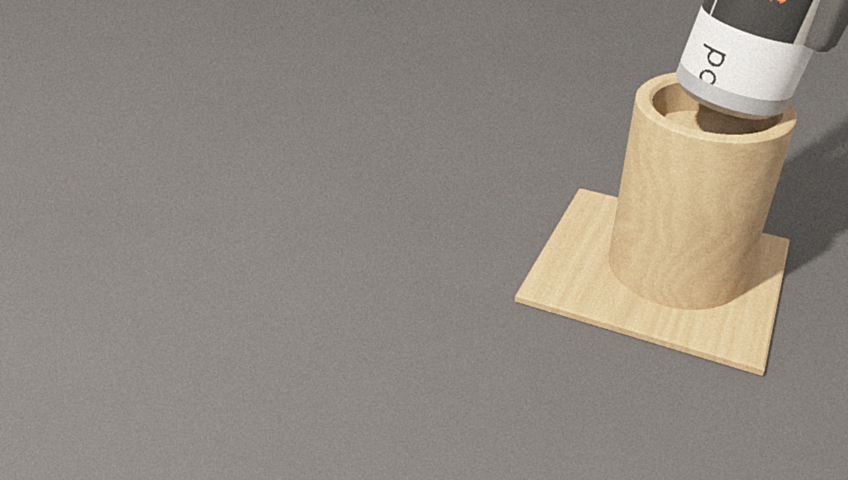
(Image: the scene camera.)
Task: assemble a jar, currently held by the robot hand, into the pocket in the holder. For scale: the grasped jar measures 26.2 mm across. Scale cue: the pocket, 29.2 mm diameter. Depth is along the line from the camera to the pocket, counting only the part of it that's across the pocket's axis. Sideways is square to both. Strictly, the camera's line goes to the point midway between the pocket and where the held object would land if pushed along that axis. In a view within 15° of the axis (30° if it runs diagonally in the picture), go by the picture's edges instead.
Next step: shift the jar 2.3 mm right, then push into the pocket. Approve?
No. That move goes the wrong way. Swing the jar's tail end 9° left and 7° toward the camera, pivoting on its leading end. Shift the jar 2.3 mm left. Then push it straight in.
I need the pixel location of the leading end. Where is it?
(726, 97)
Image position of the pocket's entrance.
(714, 103)
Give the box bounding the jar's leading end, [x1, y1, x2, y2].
[680, 78, 773, 119]
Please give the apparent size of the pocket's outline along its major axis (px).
127 px
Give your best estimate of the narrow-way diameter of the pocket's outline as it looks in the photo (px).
53 px
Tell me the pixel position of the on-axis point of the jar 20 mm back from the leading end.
(761, 16)
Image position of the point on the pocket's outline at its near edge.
(707, 130)
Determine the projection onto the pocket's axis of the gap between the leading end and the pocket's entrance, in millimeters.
2.3 mm
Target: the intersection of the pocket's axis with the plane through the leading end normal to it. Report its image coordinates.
(716, 94)
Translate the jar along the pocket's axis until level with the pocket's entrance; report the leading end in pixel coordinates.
(724, 106)
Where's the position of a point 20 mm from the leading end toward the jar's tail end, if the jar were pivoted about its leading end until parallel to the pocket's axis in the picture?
(746, 16)
